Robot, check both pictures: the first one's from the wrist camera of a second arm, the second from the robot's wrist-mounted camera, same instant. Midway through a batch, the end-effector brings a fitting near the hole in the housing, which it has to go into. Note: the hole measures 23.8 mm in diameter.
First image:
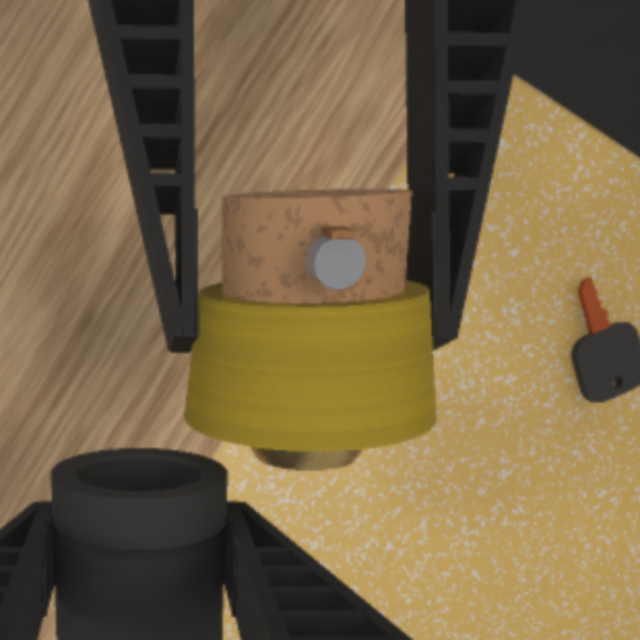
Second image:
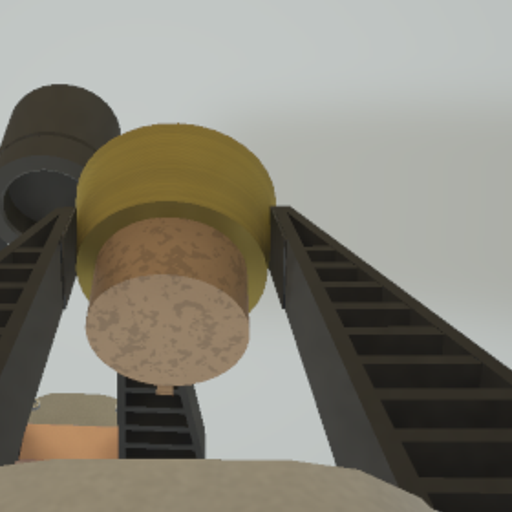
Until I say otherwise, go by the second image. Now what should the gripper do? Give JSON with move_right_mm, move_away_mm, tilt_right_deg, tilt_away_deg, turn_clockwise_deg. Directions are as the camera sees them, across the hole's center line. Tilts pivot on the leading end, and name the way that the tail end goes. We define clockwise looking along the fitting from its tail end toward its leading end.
{"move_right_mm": -32.3, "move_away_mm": 13.1, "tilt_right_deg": 2, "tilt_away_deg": -3, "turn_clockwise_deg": 0}
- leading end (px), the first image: (305, 454)
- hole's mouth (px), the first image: (139, 470)
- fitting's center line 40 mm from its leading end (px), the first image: (313, 248)
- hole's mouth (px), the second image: (47, 209)
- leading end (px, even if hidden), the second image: (176, 185)
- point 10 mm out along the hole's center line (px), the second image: (42, 233)
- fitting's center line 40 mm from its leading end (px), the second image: (169, 299)
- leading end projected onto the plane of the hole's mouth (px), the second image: (176, 184)
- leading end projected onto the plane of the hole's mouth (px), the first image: (305, 457)
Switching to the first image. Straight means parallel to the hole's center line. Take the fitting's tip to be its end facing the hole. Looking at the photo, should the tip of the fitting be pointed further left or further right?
It should be pointed further left.
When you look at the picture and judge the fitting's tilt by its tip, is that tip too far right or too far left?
The tip is too far right.
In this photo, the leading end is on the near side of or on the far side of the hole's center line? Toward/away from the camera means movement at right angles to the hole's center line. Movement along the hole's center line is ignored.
far side
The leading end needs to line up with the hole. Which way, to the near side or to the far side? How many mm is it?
near side, 12.7 mm
